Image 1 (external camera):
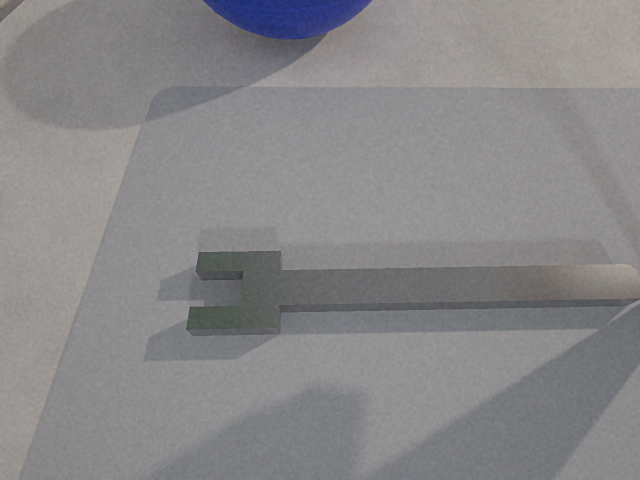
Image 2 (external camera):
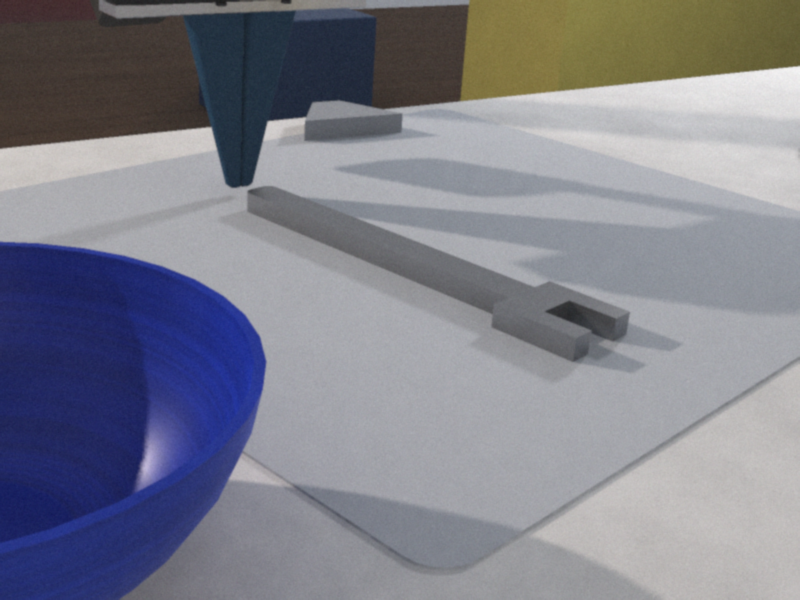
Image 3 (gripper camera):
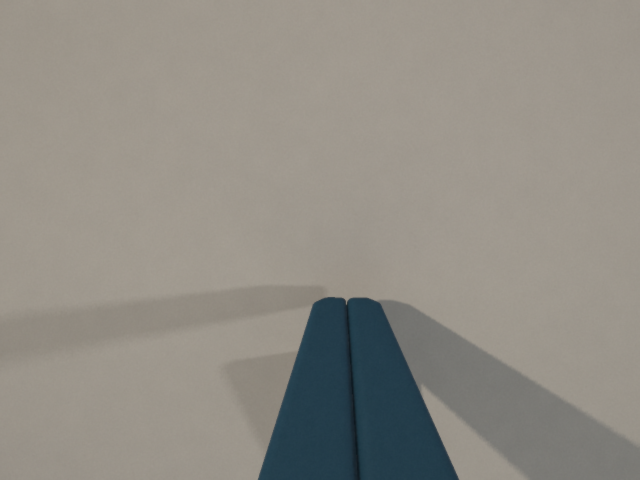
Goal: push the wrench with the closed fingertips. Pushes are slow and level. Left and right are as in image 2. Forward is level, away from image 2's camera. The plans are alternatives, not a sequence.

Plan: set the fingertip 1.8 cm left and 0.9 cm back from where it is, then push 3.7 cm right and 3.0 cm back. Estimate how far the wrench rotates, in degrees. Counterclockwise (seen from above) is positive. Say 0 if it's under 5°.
0

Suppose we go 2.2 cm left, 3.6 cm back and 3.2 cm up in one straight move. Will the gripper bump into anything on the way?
No.

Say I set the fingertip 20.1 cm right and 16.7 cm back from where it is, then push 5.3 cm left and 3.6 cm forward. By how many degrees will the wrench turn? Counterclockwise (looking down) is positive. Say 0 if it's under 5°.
0

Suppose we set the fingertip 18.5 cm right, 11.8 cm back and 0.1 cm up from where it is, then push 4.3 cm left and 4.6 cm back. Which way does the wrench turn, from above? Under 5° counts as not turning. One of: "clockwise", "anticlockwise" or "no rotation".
clockwise

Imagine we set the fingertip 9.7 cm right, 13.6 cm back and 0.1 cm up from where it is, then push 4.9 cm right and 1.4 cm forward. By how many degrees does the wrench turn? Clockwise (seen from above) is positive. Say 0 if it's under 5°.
-16

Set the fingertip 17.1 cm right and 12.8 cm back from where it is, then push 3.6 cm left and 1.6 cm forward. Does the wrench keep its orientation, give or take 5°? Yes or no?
Yes

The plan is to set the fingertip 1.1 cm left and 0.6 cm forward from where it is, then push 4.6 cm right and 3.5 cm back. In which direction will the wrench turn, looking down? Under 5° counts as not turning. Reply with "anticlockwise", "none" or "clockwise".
none

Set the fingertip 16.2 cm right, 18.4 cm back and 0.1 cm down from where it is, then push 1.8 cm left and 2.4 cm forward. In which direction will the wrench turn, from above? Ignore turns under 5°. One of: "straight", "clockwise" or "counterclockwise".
straight

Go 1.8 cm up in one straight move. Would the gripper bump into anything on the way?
No.

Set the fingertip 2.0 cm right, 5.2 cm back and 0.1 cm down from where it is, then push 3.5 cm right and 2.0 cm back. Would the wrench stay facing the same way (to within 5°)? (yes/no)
yes

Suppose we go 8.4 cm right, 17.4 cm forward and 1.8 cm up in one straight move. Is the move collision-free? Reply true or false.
true
